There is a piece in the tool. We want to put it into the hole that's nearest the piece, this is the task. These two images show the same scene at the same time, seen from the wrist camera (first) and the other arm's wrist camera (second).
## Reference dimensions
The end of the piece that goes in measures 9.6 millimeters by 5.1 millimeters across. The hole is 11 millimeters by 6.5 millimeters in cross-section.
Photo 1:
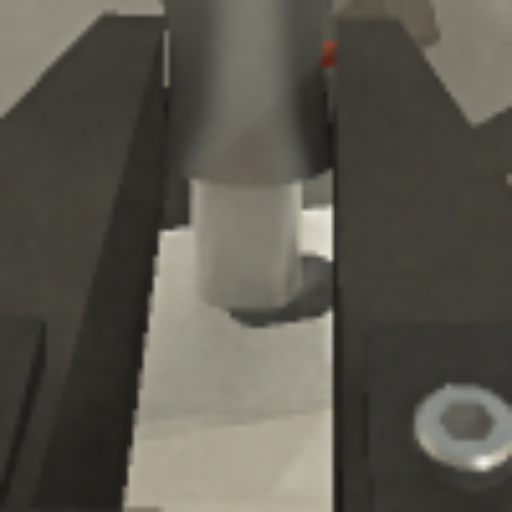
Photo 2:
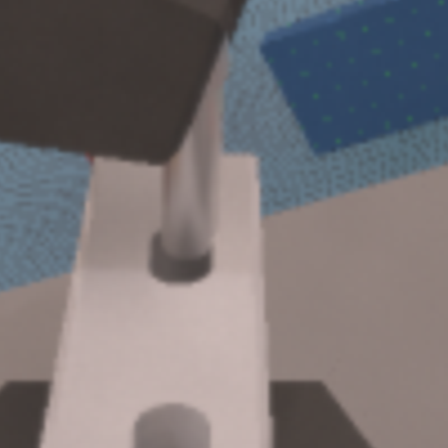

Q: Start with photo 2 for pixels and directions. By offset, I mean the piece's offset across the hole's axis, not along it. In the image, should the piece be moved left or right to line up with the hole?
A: Left
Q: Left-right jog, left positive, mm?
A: 1 mm
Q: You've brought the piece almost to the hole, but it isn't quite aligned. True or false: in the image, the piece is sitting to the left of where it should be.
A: False
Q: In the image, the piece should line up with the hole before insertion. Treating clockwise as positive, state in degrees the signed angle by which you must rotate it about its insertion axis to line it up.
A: -11°
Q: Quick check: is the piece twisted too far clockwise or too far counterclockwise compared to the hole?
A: clockwise
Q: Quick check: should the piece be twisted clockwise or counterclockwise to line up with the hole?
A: counterclockwise
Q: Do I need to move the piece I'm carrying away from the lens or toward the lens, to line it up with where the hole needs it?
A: I need to move it toward the lens.
